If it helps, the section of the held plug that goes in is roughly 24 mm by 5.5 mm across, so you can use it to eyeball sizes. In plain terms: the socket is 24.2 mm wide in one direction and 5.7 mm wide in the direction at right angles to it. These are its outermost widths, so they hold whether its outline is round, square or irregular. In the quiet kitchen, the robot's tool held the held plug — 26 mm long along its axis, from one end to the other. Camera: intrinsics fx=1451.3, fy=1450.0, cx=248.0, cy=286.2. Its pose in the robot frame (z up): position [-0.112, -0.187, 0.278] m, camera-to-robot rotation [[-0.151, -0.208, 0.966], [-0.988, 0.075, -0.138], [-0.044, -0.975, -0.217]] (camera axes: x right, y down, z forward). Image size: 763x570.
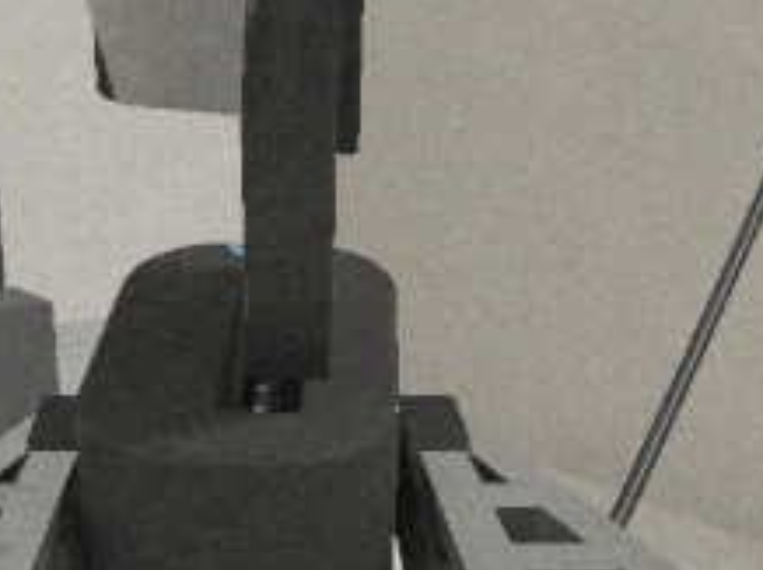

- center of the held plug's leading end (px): (295, 269)
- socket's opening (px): (268, 331)
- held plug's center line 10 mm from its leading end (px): (295, 150)
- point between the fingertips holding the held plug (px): (286, 30)
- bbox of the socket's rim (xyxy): [211, 265, 315, 413]
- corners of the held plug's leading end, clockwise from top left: (265, 176), (336, 177), (331, 382), (246, 380)
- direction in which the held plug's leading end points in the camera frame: [0.02, 0.79, 0.61]
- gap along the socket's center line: 4.8 mm
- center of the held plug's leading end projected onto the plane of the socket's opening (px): (295, 331)
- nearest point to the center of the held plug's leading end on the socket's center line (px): (268, 269)

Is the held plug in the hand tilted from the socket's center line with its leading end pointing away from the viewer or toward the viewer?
away

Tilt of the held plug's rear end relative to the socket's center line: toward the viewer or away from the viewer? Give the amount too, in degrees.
14° toward

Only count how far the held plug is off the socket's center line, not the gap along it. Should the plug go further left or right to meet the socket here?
left

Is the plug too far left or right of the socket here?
right

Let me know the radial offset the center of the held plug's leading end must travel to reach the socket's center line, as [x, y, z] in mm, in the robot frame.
[0.3, 1.9, 0.1]

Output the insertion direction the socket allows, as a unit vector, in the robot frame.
[0.20, 0.01, -0.98]

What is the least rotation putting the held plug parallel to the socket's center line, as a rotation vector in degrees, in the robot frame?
[3, 14, 1]
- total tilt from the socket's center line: 14°
